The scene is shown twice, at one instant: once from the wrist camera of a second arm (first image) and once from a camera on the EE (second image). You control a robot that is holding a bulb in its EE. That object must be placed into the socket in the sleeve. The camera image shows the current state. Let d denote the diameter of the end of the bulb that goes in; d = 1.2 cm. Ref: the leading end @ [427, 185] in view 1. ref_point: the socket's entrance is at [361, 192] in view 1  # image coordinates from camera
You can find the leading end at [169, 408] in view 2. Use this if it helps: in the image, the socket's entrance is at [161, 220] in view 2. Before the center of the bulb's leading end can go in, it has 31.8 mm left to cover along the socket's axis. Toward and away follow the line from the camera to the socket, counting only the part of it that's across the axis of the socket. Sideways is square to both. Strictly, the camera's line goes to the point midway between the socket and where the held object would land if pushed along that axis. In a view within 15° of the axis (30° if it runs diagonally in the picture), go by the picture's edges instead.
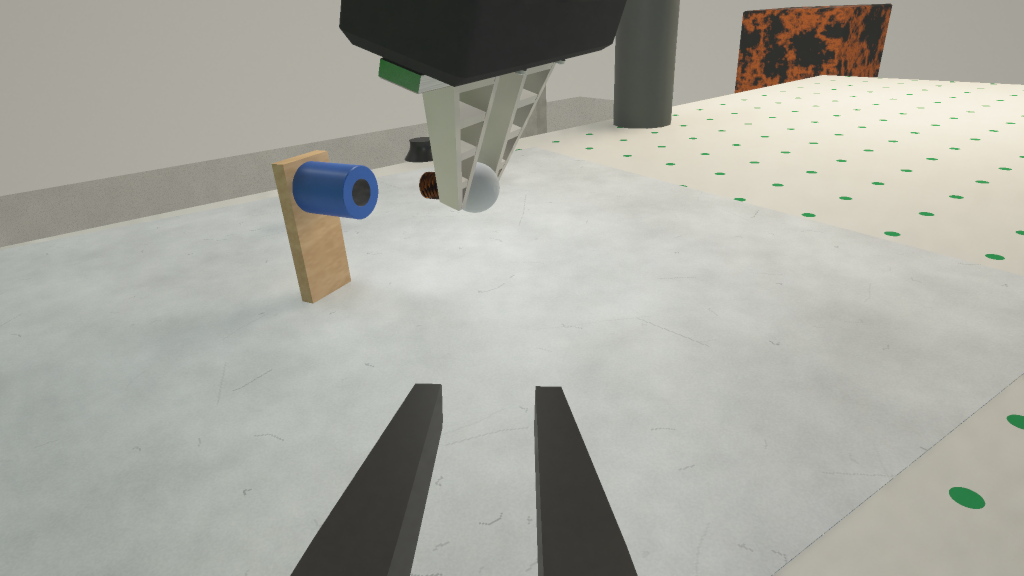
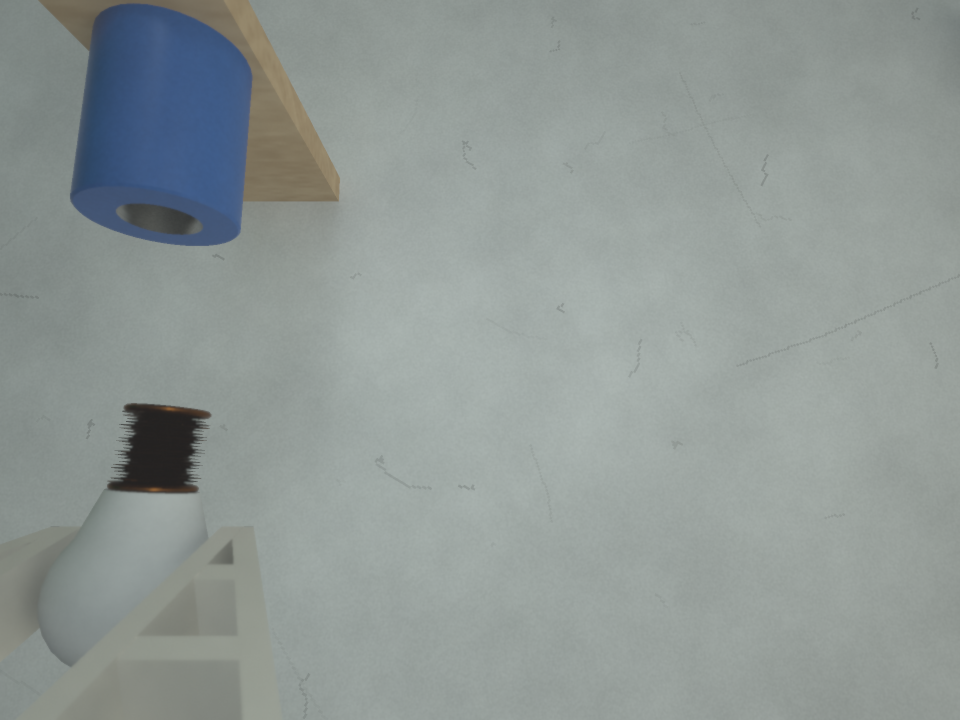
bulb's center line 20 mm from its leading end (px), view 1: [464, 187]
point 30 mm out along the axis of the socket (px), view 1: [415, 198]
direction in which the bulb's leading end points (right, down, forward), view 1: [-0.86, -0.13, 0.50]
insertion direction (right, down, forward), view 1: [-0.89, -0.15, 0.43]
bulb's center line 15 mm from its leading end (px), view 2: [149, 512]
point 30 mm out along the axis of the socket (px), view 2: [142, 398]
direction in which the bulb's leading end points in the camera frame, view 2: [0.06, -0.97, 0.22]
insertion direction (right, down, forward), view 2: [0.00, -0.99, 0.16]
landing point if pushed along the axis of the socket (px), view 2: [188, 209]
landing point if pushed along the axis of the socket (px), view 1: [369, 179]
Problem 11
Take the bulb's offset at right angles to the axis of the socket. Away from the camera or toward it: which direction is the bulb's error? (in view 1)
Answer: Away from the camera.
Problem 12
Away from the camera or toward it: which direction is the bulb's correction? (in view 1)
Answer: Toward the camera.
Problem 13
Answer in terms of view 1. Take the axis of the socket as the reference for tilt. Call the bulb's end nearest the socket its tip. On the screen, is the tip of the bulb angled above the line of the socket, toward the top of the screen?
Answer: No
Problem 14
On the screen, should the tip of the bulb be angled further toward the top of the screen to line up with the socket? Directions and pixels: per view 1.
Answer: Yes
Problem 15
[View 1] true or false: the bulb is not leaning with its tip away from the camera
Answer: false
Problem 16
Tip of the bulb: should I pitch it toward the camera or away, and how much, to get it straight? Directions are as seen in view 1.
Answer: Toward, 4°
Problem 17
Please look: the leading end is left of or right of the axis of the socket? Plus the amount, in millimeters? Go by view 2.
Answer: 3.7 mm right
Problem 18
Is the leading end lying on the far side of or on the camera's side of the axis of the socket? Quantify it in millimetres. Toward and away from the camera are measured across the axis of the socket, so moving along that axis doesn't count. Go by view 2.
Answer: 7.2 mm to the camera's side
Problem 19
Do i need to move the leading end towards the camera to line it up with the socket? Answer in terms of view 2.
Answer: no
